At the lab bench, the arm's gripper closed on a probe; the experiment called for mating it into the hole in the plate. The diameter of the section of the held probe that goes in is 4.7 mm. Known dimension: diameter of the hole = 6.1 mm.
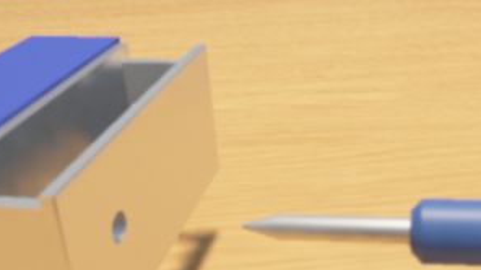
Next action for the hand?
Shift the probe 1.4 mm toward the bottom of the picture. Then guide it straight in.
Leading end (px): (241, 226)
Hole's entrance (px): (119, 227)
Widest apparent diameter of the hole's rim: 33 px
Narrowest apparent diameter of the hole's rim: 14 px
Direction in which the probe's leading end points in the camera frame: [-0.99, 0.00, 0.16]
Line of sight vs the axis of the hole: 65°
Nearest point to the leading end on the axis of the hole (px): (240, 234)
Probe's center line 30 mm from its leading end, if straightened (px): (408, 235)
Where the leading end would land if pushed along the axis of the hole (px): (120, 219)
